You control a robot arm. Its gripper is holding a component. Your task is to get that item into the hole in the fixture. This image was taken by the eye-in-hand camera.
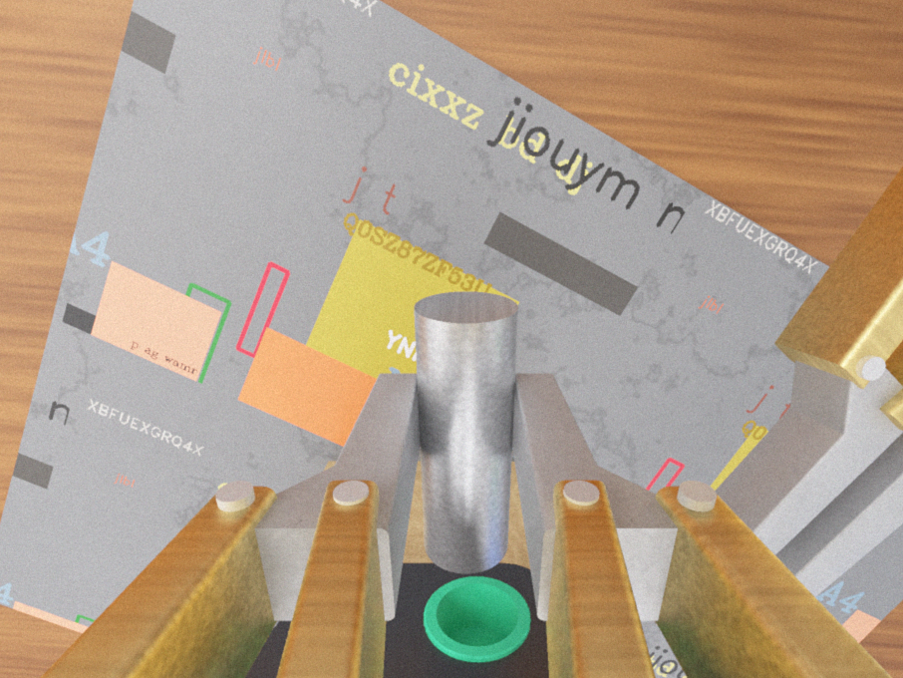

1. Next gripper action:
Tilt the component's tail end 5.0 degrees away from the camera, pivoting on its leading end. Shift the component 3 mm right and 2 mm towards the camera. Then slide it straight in.
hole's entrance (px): (477, 612)
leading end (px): (466, 541)
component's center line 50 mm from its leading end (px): (466, 345)
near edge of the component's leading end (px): (465, 573)
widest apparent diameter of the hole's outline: 82 px
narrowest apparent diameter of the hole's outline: 63 px
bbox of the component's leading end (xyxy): [424, 514, 507, 573]
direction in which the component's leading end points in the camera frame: [0.00, 0.91, 0.42]
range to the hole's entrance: 14.3 cm
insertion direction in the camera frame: [0.00, 0.94, 0.34]
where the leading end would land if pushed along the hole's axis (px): (466, 607)
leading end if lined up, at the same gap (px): (477, 546)
